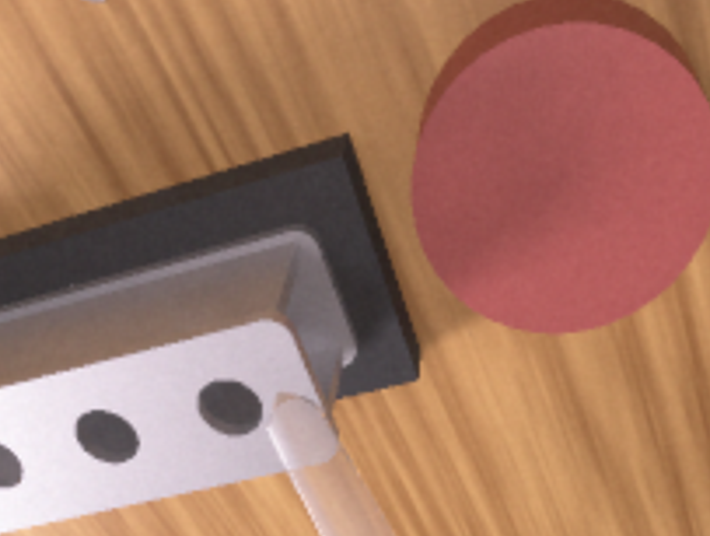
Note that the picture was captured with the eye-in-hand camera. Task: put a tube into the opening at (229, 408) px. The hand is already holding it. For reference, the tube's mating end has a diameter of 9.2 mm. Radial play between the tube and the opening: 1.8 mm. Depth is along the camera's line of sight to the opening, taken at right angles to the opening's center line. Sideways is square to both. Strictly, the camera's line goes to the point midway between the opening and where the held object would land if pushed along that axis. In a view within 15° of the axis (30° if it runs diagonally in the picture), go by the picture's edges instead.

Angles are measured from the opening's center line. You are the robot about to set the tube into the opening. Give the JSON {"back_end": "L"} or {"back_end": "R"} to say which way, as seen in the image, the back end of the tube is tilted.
{"back_end": "R"}
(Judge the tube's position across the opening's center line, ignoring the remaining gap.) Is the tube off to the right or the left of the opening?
It's off to the right.
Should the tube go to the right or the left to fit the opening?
It should go to the left.
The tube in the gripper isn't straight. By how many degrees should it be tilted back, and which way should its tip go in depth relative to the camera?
10°, tip toward the camera
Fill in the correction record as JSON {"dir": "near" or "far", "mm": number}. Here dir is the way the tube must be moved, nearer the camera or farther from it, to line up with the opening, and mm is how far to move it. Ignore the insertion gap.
{"dir": "far", "mm": 21.8}
